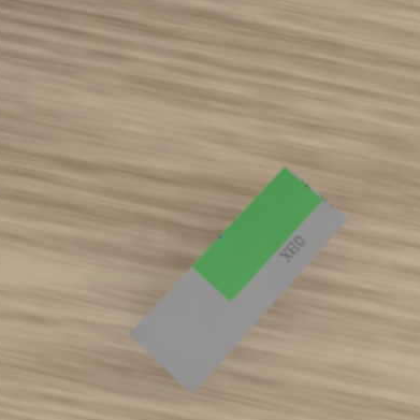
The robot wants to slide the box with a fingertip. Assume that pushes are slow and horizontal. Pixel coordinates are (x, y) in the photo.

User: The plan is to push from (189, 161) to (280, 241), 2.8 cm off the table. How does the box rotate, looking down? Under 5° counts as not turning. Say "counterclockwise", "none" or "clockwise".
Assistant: clockwise
